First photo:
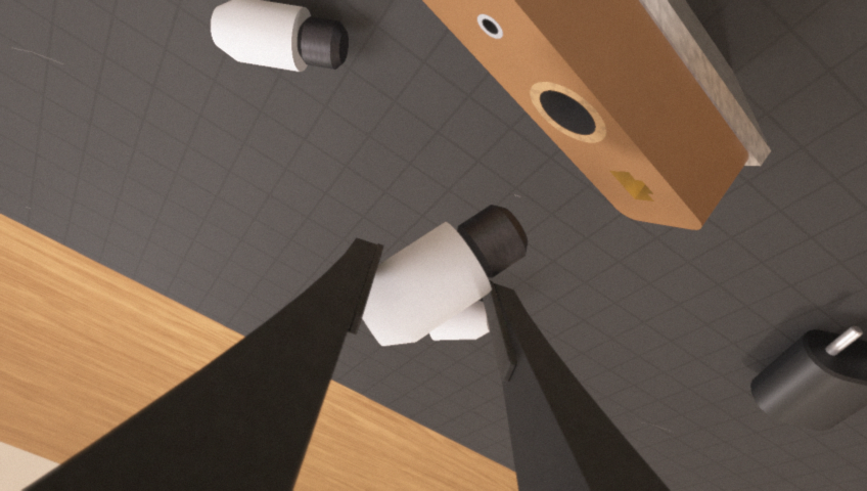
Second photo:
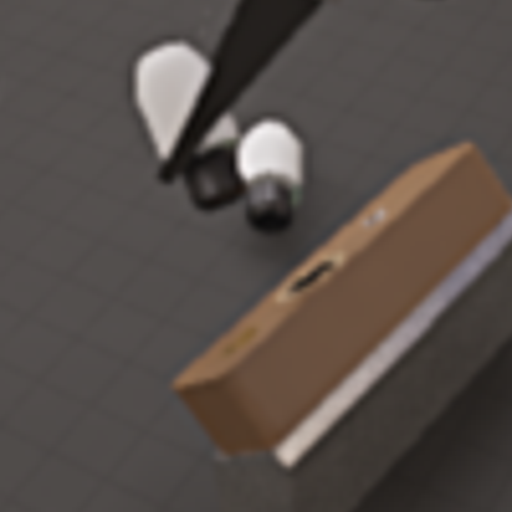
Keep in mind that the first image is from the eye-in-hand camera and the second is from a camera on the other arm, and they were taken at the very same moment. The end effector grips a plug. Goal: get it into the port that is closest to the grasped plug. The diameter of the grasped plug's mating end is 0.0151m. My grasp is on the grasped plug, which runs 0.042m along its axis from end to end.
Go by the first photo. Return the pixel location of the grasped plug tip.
[514, 225]
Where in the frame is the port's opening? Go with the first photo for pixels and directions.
[567, 113]
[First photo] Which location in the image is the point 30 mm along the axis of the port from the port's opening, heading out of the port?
[494, 211]
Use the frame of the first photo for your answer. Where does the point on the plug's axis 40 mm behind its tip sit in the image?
[376, 316]
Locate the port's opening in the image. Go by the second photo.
[310, 277]
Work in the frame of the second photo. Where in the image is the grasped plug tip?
[225, 204]
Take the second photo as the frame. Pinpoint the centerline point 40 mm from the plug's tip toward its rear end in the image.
[166, 64]
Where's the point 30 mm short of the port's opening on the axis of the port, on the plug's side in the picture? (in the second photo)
[244, 183]
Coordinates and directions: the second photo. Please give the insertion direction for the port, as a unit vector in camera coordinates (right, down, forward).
[0.56, 0.82, 0.14]
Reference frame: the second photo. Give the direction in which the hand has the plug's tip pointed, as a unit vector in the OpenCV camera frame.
[0.40, 0.90, -0.16]
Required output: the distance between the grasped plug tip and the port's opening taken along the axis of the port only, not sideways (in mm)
29 mm
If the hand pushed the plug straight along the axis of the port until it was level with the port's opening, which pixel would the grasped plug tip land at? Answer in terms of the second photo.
[289, 295]
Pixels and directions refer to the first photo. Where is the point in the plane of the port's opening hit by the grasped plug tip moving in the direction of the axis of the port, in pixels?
[582, 134]
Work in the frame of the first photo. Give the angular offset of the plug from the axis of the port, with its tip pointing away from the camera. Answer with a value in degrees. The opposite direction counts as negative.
2.3
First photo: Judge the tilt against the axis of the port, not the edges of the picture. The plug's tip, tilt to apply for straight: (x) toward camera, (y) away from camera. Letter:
x
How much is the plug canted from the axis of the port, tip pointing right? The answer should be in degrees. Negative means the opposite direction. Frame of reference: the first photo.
19.8
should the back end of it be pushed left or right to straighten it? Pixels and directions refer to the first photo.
right
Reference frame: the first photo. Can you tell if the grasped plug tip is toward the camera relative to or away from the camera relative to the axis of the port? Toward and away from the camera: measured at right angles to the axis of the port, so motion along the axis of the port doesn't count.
away
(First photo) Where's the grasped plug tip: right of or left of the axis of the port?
right
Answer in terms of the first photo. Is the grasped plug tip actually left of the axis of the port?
no
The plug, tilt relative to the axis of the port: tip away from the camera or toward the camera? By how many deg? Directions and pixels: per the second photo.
toward, 16.4 degrees
